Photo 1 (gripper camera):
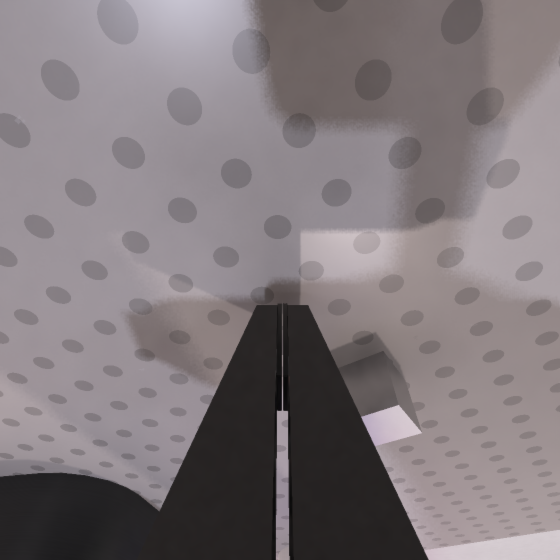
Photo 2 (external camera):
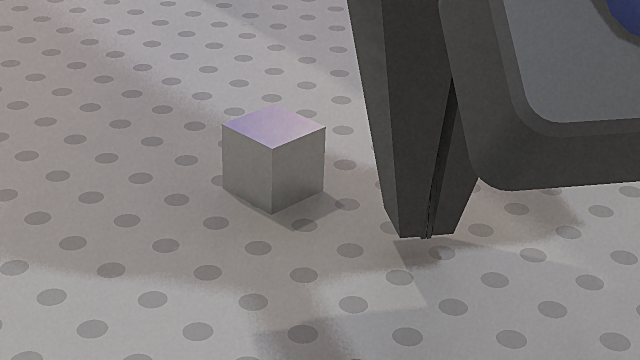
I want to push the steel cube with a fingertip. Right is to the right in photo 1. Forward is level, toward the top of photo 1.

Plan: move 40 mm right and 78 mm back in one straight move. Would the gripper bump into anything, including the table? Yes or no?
Yes
